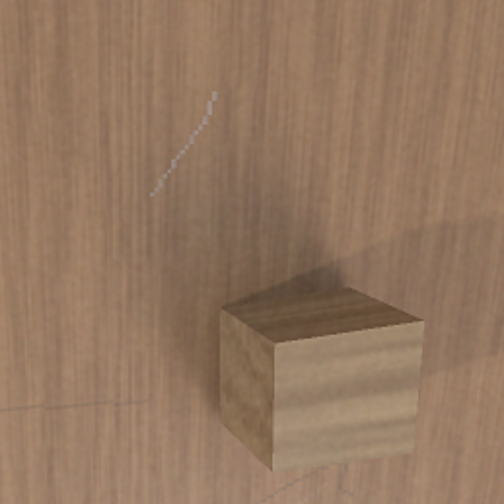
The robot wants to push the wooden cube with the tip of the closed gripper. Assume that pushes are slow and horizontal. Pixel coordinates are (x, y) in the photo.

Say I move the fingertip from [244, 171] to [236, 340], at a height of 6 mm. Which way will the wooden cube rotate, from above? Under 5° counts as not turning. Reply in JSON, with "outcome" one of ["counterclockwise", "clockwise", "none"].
{"outcome": "counterclockwise"}
